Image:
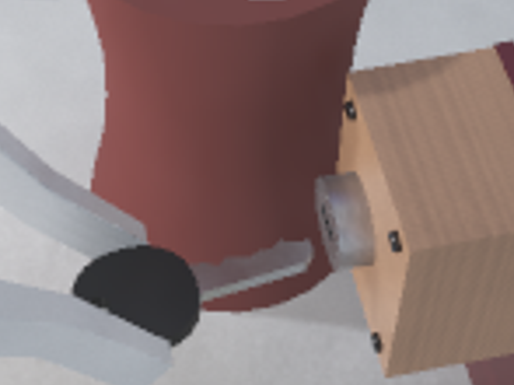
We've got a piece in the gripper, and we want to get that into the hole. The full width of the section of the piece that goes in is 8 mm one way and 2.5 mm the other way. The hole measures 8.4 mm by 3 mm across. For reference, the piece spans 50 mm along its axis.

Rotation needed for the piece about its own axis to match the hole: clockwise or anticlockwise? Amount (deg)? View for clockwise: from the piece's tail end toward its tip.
Unclear from this view: probably between 45 degrees clockwise and 4 degrees clockwise. I'd look again from closer, or from another side.

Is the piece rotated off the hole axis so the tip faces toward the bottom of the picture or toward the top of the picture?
Up

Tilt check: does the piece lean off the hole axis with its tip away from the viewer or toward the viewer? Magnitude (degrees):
Away, 6 degrees

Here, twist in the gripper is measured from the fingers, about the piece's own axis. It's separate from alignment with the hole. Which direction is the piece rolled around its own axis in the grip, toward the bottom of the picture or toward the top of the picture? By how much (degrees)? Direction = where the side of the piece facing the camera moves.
Hard to tell from this view: probably between 10 degrees up and 30 degrees down. A closer look or another angle would help.
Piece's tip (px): (311, 248)
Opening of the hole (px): (327, 224)
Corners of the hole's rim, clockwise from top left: (322, 202), (333, 238), (332, 245), (321, 210)
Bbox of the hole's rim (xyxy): [321, 202, 333, 245]
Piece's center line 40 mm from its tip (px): (122, 304)
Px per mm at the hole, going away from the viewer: 0.9
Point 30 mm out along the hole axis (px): (183, 250)
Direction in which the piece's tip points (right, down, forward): [0.95, -0.22, 0.23]
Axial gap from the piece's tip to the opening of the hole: 0.42 cm
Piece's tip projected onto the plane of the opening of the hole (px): (331, 244)
